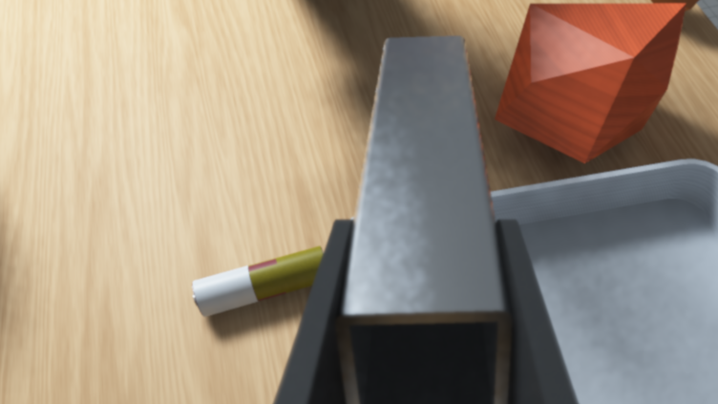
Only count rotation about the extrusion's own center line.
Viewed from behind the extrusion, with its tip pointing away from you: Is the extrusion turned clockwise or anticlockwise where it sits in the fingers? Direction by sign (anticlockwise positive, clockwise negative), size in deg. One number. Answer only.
1.8
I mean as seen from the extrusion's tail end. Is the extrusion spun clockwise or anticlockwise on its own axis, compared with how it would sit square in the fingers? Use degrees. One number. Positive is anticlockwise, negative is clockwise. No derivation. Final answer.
1.8
